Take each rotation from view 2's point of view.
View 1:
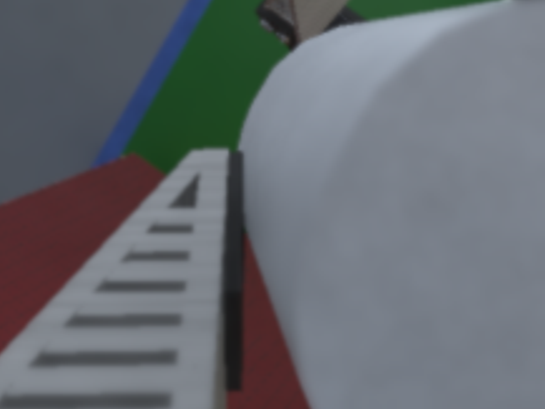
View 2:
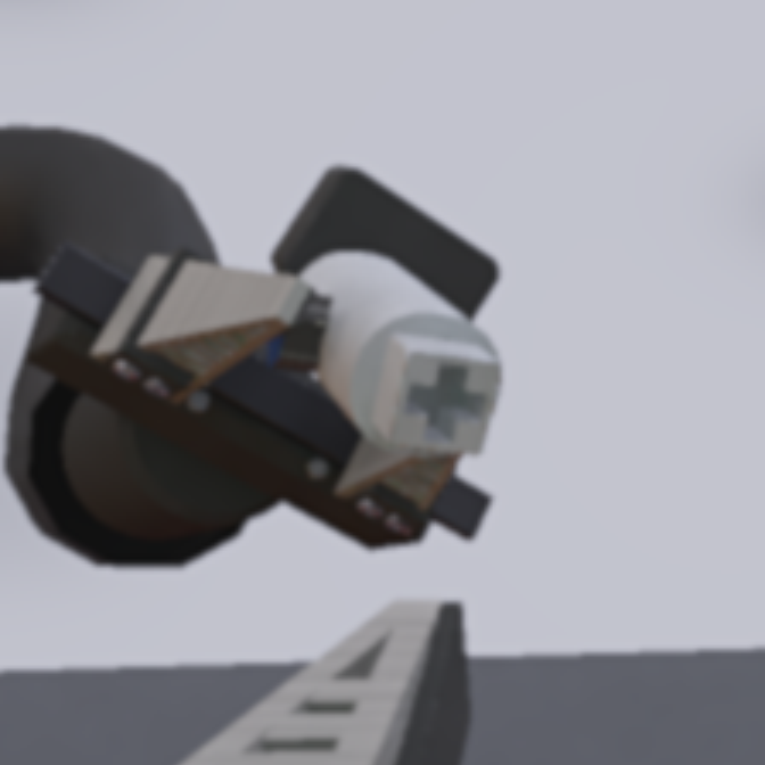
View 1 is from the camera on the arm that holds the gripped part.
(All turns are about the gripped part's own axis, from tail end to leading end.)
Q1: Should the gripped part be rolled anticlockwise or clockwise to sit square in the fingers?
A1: Clockwise
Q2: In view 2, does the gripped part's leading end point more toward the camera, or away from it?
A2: Toward
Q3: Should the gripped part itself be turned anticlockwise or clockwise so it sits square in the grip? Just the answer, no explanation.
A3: Clockwise
